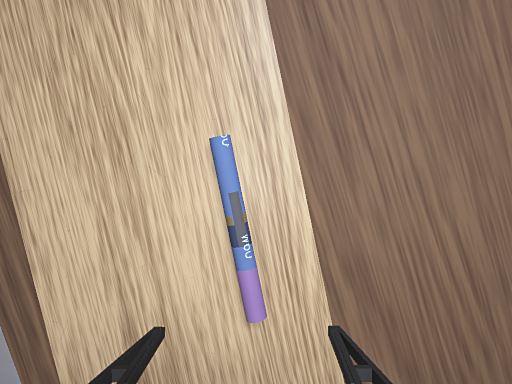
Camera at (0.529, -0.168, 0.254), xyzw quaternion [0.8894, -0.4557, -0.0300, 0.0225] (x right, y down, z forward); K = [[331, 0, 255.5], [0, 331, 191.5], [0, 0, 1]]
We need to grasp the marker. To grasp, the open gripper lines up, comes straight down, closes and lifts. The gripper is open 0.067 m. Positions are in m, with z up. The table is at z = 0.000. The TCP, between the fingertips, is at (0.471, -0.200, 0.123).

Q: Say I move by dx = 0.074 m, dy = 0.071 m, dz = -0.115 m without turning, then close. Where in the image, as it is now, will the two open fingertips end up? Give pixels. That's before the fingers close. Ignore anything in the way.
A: (190, 122) and (281, 119)

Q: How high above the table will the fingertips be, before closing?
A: 0.008 m

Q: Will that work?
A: No

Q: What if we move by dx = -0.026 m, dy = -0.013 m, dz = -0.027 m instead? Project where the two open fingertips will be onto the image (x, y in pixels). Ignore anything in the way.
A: (173, 360) and (308, 360)

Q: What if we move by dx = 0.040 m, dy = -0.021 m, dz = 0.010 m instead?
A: (260, 294) and (442, 292)

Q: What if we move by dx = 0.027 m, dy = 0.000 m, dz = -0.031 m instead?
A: (213, 260) and (348, 258)

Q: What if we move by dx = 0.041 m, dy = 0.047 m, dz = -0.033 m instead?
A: (155, 181) and (289, 178)

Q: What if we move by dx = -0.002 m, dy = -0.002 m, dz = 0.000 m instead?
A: (166, 337) and (329, 336)

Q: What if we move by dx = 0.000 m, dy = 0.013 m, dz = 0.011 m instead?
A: (128, 326) and (305, 325)

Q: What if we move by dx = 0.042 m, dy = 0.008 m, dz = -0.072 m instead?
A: (227, 215) and (336, 213)

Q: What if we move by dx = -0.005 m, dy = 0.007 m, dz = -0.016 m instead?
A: (158, 314) and (303, 313)
